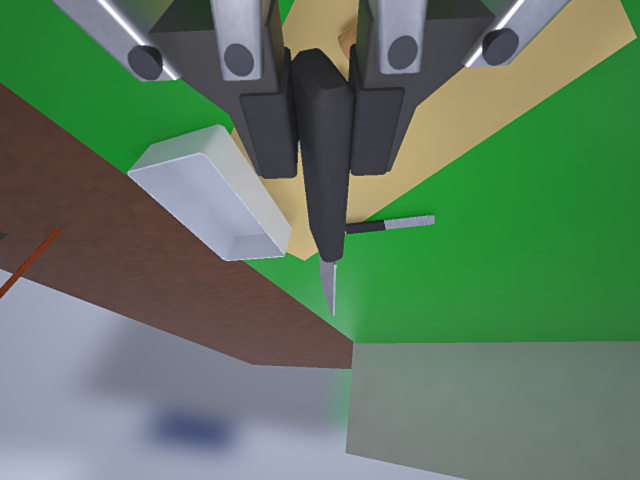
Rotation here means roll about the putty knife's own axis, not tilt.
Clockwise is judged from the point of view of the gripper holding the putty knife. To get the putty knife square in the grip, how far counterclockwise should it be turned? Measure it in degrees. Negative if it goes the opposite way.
-18

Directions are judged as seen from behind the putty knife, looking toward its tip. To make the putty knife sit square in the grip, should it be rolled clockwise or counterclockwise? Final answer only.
Clockwise

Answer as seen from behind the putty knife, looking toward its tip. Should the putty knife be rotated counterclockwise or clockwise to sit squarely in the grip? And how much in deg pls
Clockwise, 18 degrees
